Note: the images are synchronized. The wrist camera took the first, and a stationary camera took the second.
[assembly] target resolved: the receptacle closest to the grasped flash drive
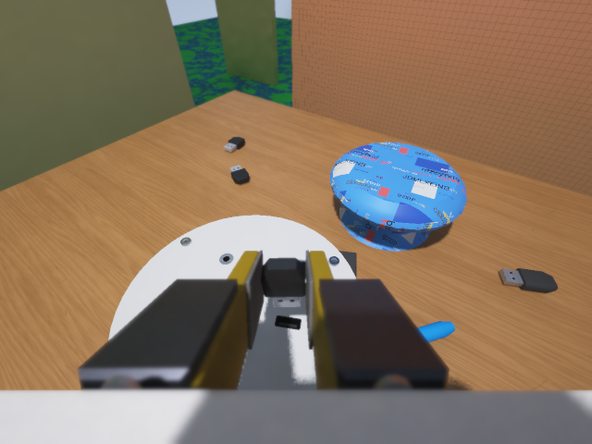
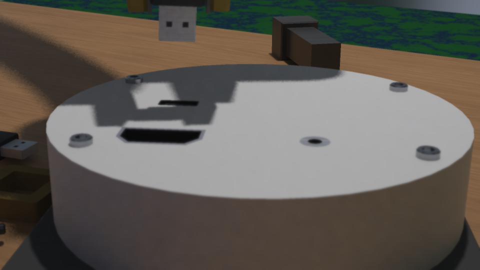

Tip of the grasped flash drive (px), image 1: [287, 302]
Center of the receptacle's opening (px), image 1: [288, 322]
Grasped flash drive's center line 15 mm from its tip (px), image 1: [284, 284]
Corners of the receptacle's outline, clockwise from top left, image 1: [277, 315], [301, 319], [299, 329], [275, 325]
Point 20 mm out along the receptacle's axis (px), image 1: [287, 304]
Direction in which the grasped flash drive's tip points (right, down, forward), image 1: [0.05, 0.72, 0.69]
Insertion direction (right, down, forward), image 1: [0.00, 0.69, 0.72]
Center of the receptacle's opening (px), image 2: [178, 103]
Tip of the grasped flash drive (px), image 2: [177, 40]
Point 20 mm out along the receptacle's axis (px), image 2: [177, 44]
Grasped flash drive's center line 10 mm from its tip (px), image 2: [177, 9]
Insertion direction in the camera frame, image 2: [-0.01, 0.94, 0.33]
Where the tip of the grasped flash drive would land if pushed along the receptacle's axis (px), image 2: [178, 103]
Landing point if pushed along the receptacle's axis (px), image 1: [288, 322]
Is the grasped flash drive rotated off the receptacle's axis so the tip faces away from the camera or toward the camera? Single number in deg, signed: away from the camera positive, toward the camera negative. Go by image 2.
+2
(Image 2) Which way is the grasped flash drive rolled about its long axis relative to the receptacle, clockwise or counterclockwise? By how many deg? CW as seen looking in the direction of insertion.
9° counterclockwise
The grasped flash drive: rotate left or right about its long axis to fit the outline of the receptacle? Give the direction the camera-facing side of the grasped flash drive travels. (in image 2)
Left
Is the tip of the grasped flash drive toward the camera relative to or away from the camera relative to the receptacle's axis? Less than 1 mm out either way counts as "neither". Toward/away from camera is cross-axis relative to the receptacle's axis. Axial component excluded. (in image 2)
neither
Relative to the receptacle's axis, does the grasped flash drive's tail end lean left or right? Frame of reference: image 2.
Right
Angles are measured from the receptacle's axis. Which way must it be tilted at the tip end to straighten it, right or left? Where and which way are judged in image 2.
right
